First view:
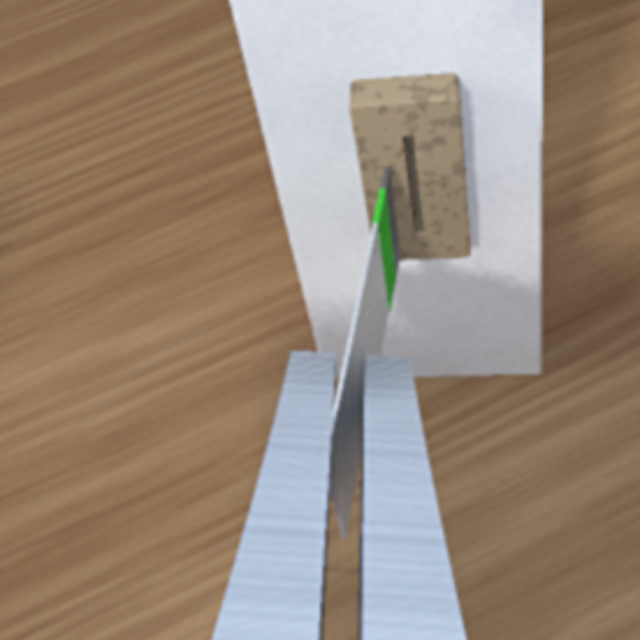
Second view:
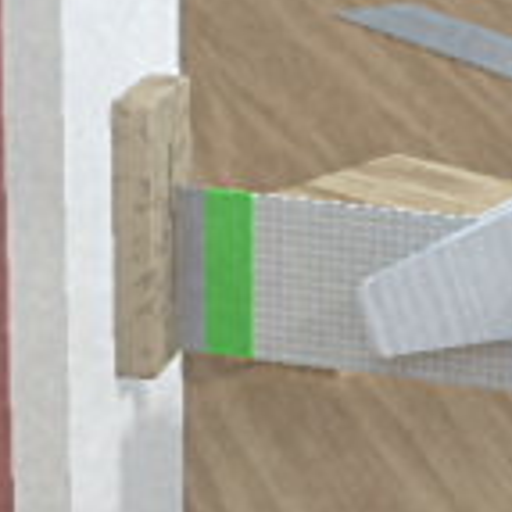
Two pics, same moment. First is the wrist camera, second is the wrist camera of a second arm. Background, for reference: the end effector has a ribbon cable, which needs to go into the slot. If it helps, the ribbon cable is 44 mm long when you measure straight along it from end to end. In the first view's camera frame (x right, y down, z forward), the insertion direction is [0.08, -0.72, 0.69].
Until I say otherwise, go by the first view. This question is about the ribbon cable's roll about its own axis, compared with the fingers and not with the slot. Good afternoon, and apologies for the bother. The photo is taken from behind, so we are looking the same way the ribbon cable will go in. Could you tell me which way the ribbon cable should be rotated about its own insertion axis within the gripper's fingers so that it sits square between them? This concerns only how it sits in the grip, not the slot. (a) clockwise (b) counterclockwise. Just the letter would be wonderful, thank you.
a

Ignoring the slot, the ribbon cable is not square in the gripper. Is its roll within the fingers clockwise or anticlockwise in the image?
Anticlockwise

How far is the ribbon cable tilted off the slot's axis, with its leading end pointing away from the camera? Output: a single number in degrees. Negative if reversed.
-1

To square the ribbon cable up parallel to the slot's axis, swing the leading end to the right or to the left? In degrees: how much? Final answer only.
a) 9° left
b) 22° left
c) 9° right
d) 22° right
a

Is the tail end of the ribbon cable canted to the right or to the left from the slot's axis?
Left

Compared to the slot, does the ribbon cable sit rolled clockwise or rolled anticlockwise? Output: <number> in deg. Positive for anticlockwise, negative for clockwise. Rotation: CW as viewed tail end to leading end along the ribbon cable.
-1

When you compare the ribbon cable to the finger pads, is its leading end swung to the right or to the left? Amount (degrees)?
Right, 9°

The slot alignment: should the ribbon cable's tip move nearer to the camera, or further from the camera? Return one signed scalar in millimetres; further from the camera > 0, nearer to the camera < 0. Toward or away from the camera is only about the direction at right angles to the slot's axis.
-4
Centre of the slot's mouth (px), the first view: (414, 187)
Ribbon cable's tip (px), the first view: (393, 213)
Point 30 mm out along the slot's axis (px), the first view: (416, 371)
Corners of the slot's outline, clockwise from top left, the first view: (403, 137), (412, 136), (424, 233), (415, 233)
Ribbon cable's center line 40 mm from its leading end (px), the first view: (341, 469)
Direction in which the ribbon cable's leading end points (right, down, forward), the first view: [0.23, -0.72, 0.66]
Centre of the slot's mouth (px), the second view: (173, 225)
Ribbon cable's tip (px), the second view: (174, 267)
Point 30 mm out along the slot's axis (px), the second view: (421, 240)
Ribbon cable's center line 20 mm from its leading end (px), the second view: (332, 286)
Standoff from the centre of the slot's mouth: 1 mm
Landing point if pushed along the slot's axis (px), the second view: (165, 266)
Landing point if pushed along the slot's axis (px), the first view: (393, 207)

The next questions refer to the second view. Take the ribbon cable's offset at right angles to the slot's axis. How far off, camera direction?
2 mm too close to the camera.

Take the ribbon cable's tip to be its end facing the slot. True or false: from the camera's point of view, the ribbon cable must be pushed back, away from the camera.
True
